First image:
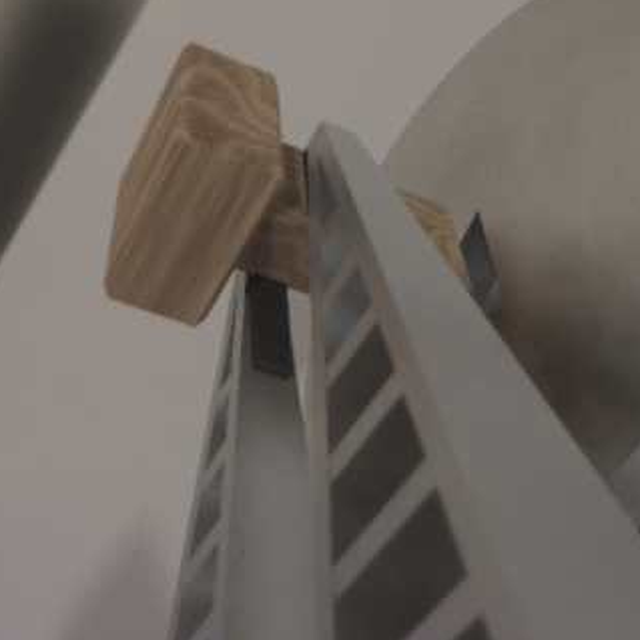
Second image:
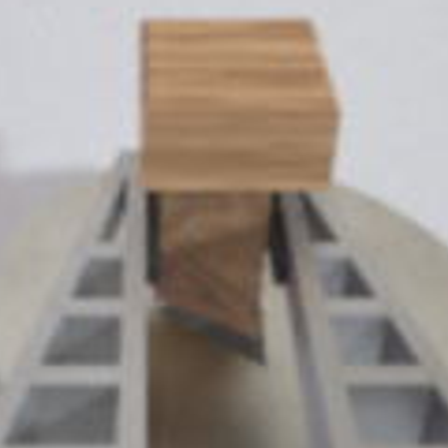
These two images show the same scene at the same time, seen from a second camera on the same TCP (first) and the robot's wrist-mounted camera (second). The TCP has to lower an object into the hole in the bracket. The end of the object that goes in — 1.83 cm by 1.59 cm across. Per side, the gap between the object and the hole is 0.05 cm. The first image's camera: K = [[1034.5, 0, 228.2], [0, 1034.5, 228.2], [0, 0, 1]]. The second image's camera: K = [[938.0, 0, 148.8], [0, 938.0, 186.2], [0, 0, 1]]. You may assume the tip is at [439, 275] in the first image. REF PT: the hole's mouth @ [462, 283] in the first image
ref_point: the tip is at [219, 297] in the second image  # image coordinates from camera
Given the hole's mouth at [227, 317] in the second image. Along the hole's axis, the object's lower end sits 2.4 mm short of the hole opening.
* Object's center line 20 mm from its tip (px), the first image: [308, 226]
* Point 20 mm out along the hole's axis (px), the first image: [341, 221]
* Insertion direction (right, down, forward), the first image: [0.85, 0.42, 0.31]
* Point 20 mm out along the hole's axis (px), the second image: [249, 220]
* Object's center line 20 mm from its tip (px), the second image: [225, 197]
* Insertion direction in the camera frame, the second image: [-0.12, 0.80, 0.59]
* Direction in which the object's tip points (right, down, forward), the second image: [0.00, 0.81, 0.59]
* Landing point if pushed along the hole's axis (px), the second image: [216, 308]
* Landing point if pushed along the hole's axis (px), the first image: [452, 282]
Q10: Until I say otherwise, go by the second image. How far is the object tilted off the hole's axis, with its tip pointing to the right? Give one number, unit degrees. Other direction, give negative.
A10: 7
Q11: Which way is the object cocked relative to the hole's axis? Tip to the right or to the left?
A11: Right
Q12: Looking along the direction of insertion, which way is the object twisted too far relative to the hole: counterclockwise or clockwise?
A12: counterclockwise
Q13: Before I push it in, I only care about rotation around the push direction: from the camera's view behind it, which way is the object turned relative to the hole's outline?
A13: Counterclockwise
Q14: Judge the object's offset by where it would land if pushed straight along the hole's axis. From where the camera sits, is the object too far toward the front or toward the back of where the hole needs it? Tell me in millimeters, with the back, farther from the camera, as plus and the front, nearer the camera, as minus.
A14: +1.5 mm
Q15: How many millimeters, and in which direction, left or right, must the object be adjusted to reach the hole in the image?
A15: 2.0 mm, right
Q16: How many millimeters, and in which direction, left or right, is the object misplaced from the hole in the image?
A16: 2.0 mm, left
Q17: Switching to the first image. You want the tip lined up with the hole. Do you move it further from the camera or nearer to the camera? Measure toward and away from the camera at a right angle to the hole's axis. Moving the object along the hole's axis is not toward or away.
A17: Nearer
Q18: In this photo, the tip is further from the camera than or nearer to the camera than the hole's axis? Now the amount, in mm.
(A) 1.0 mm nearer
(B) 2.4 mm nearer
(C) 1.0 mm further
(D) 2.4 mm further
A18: D
